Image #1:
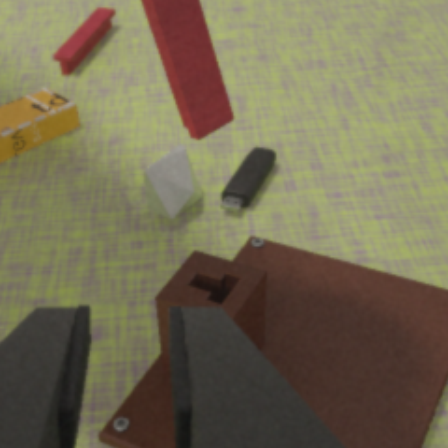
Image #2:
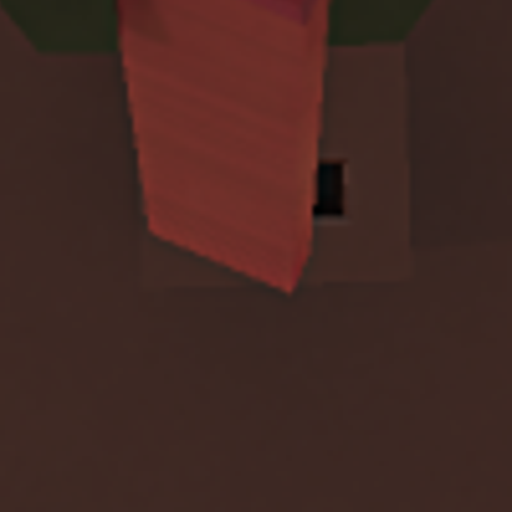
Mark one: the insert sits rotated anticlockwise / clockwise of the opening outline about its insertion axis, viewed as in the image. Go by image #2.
clockwise
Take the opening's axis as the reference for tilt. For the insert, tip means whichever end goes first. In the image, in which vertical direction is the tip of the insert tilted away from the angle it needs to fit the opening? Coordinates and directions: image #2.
Down
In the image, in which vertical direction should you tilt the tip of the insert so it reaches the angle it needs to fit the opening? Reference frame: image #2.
Up
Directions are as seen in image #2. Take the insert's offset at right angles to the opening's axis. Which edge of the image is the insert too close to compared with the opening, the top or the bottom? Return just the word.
bottom
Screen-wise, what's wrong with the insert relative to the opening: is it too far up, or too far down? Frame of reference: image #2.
It's too far down on the screen.
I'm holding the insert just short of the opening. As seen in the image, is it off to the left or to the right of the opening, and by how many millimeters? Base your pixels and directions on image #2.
To the left, 2.5 mm
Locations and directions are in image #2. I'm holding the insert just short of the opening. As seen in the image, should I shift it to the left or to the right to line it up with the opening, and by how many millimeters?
To the right, 2.5 mm
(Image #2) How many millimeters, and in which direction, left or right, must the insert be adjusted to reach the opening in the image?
2.5 mm, right
